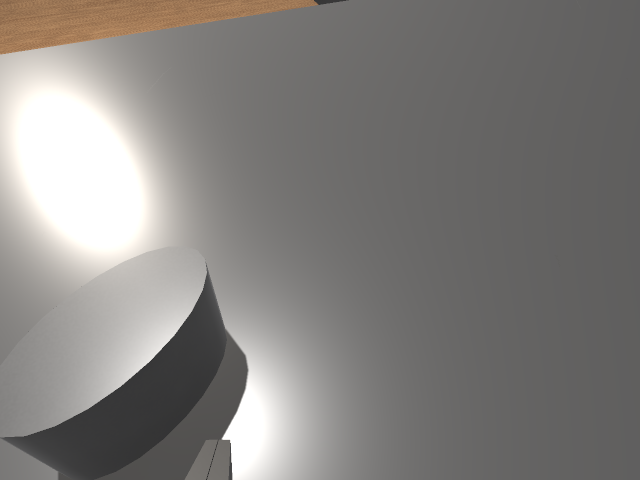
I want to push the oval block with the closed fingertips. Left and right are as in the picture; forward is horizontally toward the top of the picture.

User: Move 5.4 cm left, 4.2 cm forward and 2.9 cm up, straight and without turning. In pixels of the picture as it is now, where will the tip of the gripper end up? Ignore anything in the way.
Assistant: (27, 256)

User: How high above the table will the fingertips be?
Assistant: 5.7 cm

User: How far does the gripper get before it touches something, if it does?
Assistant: About 2.5 cm

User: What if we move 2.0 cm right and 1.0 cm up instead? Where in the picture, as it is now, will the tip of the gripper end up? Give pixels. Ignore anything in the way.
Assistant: (297, 443)

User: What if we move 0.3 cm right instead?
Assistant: (233, 454)

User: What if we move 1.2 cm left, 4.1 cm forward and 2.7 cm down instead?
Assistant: (216, 356)

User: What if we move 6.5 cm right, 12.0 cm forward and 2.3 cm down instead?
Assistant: (398, 200)

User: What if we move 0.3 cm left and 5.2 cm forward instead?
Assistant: (233, 289)

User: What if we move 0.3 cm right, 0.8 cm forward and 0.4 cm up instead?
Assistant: (232, 419)
